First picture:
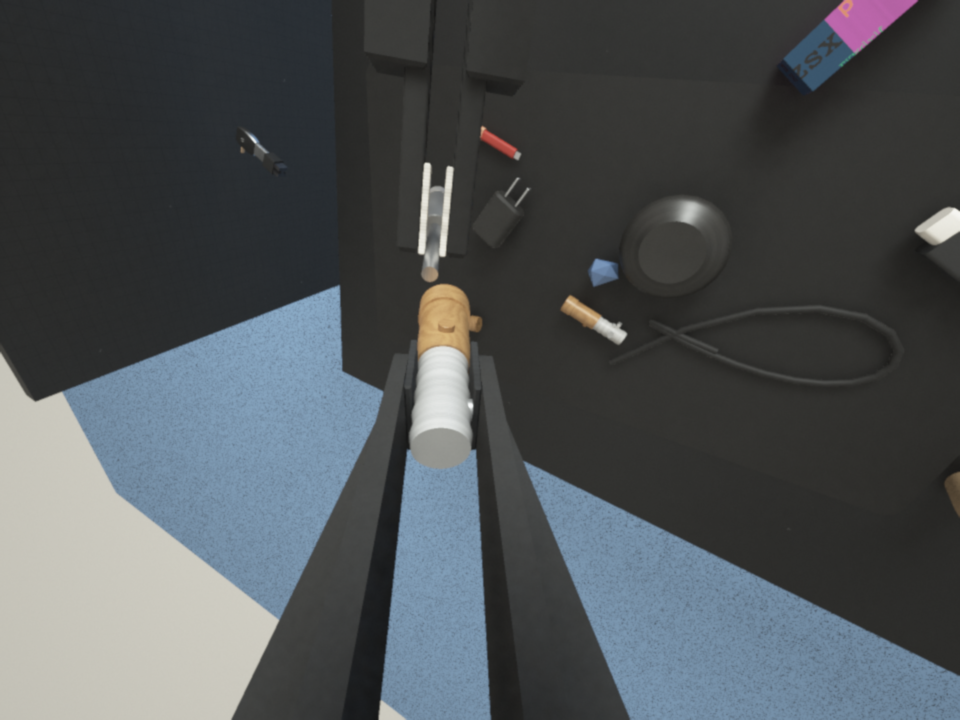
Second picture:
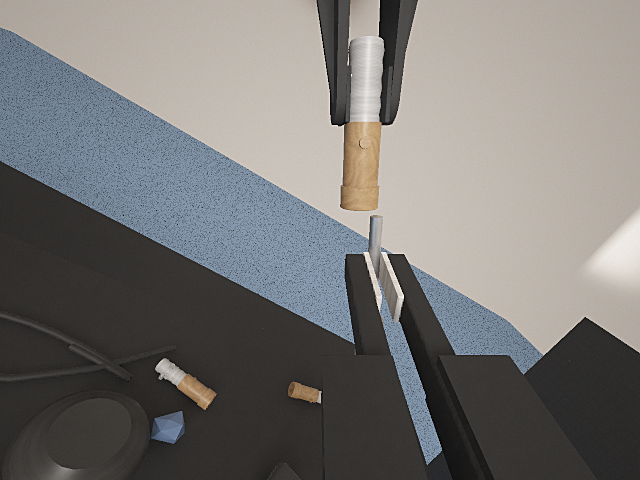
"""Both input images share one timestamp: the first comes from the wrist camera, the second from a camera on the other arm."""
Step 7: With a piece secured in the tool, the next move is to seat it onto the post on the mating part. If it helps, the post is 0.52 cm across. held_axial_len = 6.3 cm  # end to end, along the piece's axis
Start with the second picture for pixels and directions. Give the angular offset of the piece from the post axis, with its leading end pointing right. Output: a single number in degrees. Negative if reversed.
0

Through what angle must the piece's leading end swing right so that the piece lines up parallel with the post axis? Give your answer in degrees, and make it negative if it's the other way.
0

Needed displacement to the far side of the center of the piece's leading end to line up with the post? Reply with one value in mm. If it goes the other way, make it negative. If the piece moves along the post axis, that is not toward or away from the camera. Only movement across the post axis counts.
-8.9

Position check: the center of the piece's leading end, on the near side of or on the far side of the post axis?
Far side

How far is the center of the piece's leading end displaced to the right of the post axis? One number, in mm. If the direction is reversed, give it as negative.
-7.6

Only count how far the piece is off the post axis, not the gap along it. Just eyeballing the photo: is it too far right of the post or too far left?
It's too far left.
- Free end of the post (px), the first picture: [429, 274]
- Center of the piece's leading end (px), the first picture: [444, 306]
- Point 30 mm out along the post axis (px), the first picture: [424, 320]
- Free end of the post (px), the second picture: [376, 216]
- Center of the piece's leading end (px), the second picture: [358, 207]
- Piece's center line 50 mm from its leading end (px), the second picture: [364, 79]
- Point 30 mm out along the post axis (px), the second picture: [381, 138]
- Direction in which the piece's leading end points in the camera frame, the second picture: [0.00, 0.95, 0.30]
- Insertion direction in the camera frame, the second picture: [0.00, 0.95, 0.30]
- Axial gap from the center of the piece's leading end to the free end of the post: 1.8 mm
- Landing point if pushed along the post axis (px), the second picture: [358, 211]
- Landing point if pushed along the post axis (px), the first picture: [444, 304]
